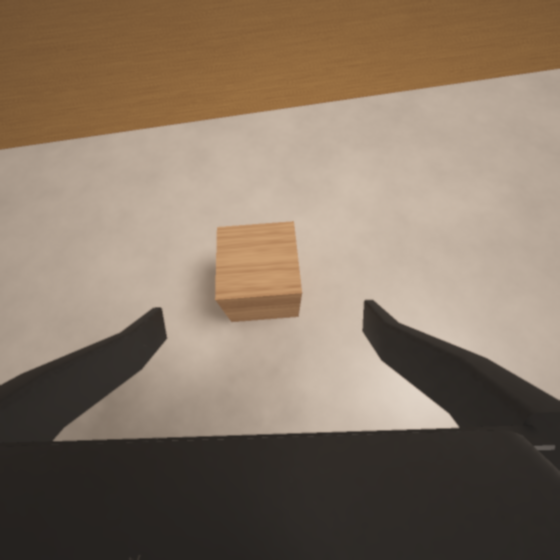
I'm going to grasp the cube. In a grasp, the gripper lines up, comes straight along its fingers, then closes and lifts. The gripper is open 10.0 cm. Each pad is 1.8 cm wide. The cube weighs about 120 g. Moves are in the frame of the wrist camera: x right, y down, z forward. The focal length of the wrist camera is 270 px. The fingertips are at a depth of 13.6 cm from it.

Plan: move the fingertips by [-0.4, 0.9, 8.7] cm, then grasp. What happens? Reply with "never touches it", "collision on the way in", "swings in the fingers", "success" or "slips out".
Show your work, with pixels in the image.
Open fingertips: [205, 317] and [326, 313]
Their height above the table: 1.4 cm
Way in: clear.
The fingers overlap it by 1.3 cm from their tips.
Width at the pads: 5.8 cm
Once gripped, the pads press on it head-on.
Weight: about 120 g
Center of mass: [260, 275]
The pads can hold that.
Answer: success

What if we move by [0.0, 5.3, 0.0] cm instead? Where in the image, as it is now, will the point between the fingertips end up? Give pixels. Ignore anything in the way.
[263, 424]

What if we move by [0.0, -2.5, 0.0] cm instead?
[262, 270]

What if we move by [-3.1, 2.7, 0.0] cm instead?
[202, 374]

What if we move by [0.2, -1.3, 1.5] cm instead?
[268, 293]
